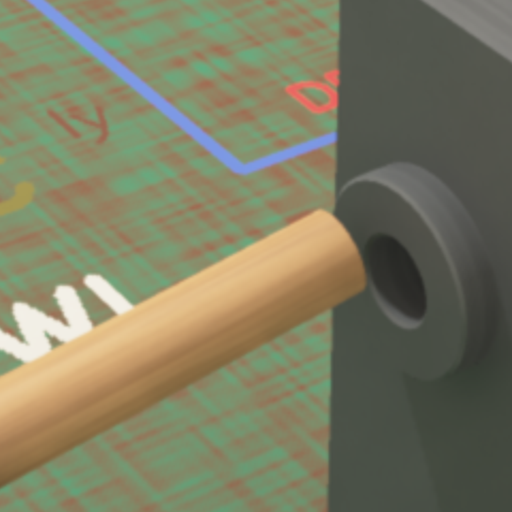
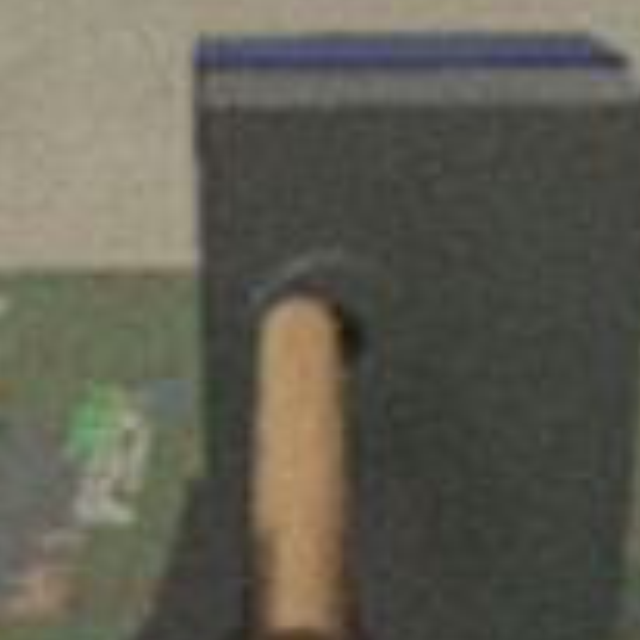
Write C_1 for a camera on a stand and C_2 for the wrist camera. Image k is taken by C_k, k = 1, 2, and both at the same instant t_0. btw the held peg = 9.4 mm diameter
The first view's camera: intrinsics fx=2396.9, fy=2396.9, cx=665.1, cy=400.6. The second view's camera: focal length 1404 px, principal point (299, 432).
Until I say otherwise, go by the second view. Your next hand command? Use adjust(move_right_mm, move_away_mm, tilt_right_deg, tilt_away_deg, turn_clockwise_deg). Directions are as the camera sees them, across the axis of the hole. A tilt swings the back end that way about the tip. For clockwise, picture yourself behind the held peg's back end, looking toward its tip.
adjust(3.9, 3.5, 4, -9, 0)
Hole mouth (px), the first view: (394, 281)
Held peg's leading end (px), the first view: (339, 251)
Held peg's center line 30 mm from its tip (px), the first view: (86, 386)
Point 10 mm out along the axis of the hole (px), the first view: (316, 314)
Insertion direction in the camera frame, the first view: [0.73, -0.37, 0.58]
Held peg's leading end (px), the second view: (299, 333)
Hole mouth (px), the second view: (331, 343)
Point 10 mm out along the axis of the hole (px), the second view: (336, 370)
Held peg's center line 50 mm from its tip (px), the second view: (299, 579)
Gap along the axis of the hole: 4.0 mm
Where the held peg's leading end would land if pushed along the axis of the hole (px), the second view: (298, 323)
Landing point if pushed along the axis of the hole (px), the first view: (370, 238)

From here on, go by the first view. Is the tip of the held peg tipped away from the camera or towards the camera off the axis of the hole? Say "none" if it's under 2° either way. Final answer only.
Towards

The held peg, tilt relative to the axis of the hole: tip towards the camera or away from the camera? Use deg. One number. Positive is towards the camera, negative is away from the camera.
8
